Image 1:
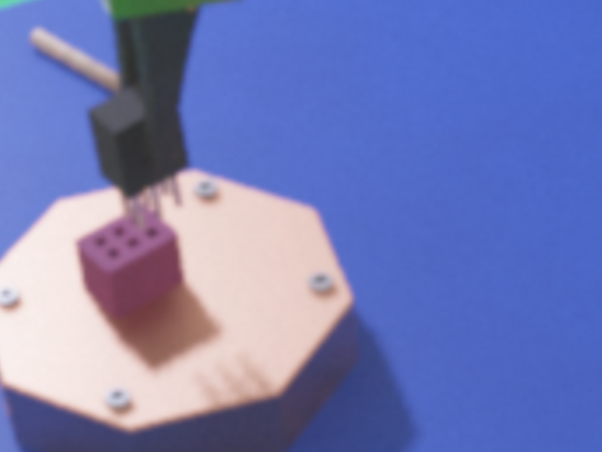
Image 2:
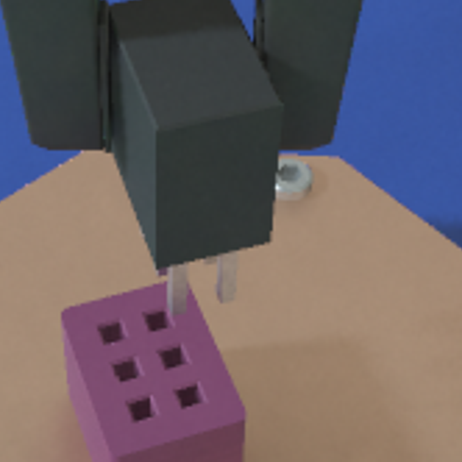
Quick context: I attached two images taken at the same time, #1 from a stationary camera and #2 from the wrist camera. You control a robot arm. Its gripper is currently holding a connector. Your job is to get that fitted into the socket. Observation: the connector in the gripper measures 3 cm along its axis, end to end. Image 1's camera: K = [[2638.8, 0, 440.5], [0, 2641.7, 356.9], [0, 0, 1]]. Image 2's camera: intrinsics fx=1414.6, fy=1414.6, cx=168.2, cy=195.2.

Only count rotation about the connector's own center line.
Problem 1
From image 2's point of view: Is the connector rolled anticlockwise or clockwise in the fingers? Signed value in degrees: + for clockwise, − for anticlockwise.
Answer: -17
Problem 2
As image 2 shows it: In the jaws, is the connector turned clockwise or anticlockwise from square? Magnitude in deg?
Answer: 17° anticlockwise
